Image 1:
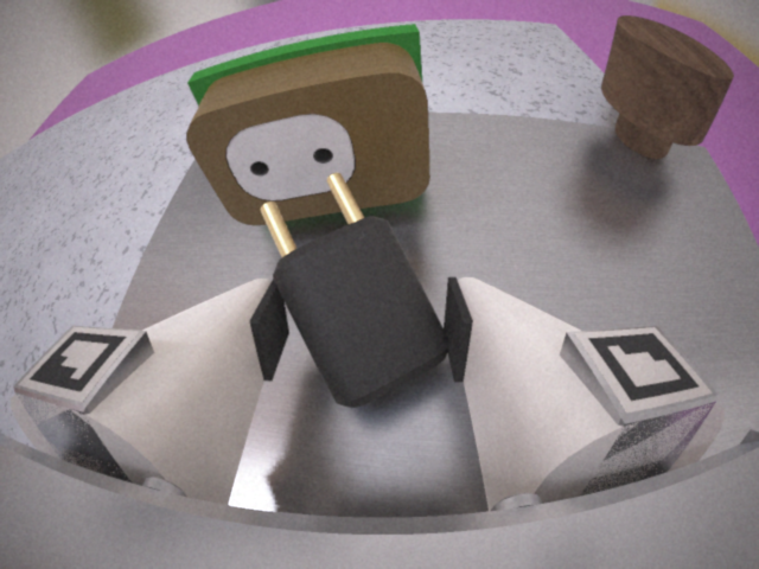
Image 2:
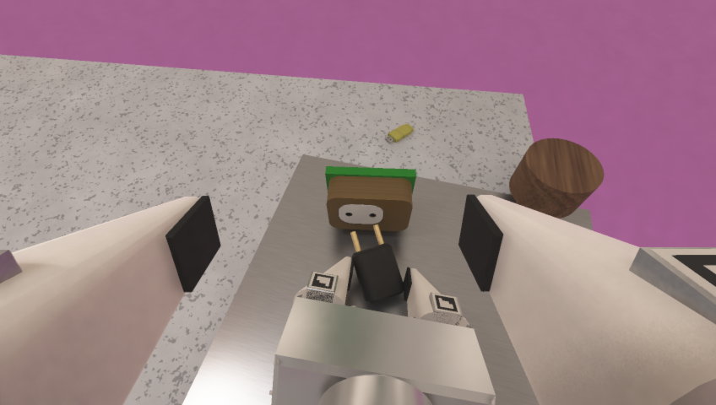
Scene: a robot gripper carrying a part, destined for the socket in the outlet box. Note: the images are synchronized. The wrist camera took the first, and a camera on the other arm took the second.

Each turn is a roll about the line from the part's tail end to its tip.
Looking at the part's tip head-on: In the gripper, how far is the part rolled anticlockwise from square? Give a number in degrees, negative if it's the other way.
11

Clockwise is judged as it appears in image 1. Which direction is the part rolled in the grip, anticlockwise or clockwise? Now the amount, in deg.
Clockwise, 11 degrees

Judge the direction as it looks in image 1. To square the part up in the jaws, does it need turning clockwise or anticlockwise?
Anticlockwise
